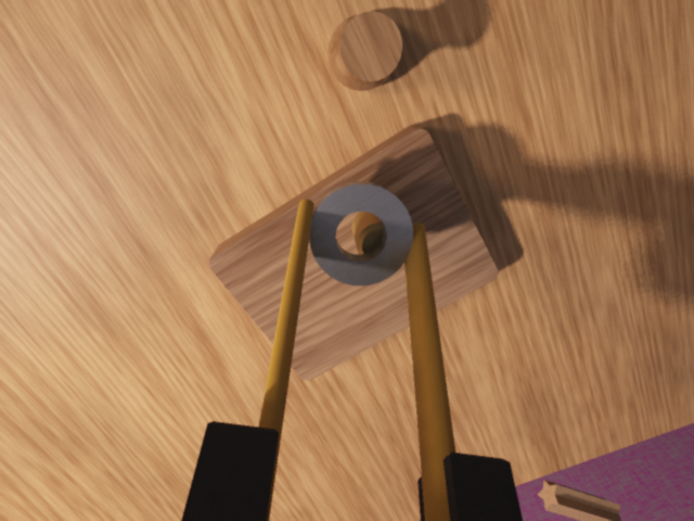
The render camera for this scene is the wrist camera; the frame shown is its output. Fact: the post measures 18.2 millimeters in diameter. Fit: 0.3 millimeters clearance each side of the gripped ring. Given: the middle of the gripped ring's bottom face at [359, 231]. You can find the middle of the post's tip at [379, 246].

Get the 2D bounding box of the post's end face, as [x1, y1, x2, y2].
[362, 229, 397, 262]
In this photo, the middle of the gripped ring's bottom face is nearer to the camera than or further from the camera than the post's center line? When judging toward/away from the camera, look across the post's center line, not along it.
Nearer
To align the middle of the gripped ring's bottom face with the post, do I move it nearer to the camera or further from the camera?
Further
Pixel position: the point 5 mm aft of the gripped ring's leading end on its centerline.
[360, 234]
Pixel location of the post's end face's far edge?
[384, 261]
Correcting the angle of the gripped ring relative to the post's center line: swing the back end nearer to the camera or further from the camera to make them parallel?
Further
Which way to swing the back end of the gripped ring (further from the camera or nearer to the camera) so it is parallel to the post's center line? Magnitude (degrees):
Further, 6.1°
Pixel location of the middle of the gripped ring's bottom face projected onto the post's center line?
[380, 247]
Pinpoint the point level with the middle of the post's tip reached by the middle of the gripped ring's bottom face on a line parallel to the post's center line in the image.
[358, 229]
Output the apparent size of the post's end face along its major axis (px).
36 px
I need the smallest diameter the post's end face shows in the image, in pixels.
33 px
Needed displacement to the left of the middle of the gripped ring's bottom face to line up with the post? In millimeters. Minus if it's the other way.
-5.6
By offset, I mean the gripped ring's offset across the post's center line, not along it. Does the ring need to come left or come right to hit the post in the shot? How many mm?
Right, 5.6 mm
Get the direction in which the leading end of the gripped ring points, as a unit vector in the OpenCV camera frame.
[-0.05, -0.28, 0.96]
